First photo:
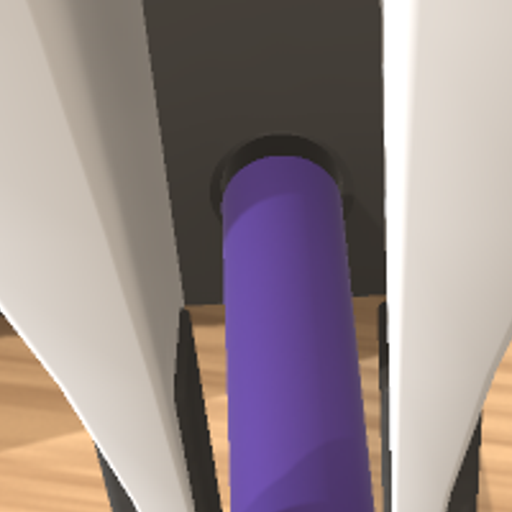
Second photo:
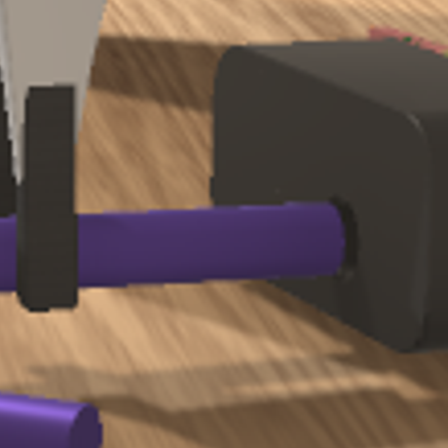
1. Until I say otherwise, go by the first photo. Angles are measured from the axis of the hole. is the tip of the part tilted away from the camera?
yes
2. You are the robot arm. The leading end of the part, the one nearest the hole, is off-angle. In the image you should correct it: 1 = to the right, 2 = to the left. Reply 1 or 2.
1
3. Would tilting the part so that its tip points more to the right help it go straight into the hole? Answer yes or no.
yes
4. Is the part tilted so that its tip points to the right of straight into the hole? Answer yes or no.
no
